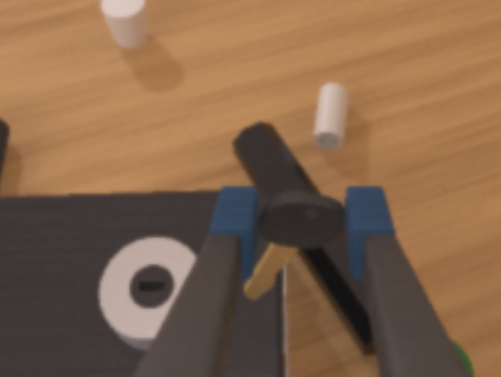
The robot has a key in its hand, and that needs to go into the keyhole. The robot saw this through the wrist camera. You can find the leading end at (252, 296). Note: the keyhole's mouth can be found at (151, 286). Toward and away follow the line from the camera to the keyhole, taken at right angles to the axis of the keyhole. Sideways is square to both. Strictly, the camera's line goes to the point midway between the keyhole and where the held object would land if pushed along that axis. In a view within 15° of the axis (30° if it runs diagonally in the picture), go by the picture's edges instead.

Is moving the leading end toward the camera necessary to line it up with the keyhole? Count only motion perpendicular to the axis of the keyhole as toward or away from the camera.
no
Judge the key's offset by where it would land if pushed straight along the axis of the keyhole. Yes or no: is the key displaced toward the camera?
Yes
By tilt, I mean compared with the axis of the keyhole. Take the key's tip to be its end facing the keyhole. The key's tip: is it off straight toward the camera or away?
Toward, by 2°.
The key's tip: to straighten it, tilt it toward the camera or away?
Away, by 2°.
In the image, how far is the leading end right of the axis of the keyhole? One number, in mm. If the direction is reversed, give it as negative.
24
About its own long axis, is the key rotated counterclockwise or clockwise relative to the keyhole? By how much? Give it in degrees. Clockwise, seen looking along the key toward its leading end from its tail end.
clockwise, 2 deg
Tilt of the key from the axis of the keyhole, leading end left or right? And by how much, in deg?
left, 22 deg
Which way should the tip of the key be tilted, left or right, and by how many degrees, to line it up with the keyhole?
Right, 22 degrees
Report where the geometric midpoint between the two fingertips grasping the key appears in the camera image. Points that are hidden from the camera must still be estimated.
(302, 208)
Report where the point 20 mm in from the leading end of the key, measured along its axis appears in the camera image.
(276, 260)
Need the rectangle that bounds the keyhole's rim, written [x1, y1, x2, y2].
[138, 281, 164, 291]
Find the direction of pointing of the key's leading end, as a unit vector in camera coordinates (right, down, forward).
[-0.34, 0.64, 0.69]
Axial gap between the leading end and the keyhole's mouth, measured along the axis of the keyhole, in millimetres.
2 mm
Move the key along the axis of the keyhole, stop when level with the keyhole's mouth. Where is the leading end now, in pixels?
(253, 298)
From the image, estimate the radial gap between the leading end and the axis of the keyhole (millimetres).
28 mm
